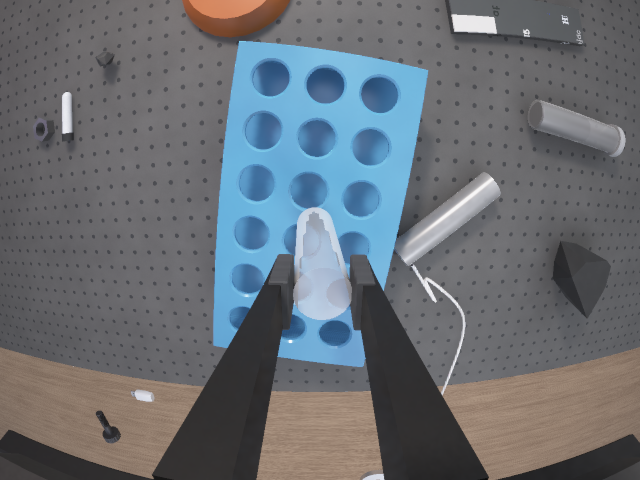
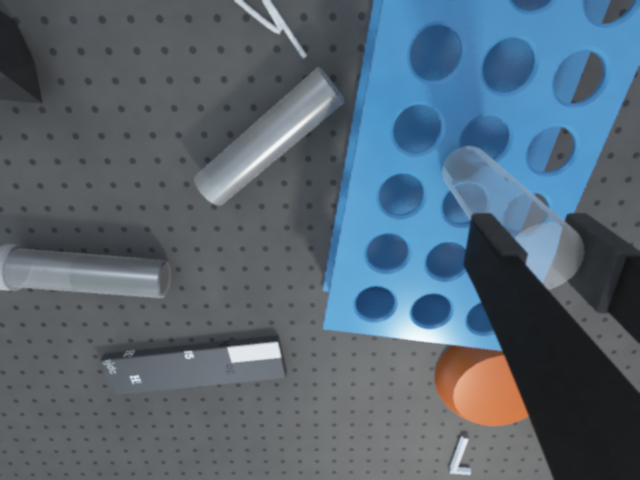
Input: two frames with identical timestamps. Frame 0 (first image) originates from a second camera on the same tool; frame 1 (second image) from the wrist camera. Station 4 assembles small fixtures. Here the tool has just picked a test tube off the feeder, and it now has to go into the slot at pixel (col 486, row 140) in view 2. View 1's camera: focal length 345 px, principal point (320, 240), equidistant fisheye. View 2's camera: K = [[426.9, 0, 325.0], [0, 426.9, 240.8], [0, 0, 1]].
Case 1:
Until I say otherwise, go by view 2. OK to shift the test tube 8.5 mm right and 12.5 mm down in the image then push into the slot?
No. That move goes the wrong way. Tilt the test tube's rear end 3° right, pivoting on its tip. Shift the test tube 8.5 mm right and 12.5 mm up in the image. Then slide it straight in.
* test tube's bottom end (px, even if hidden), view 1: (314, 224)
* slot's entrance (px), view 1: (301, 242)
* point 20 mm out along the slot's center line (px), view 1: (299, 253)
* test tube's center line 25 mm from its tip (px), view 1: (316, 237)
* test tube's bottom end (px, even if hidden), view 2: (465, 168)
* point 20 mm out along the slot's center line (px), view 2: (502, 151)
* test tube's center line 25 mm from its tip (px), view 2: (479, 185)
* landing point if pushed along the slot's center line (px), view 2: (463, 167)
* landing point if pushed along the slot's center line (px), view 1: (315, 223)
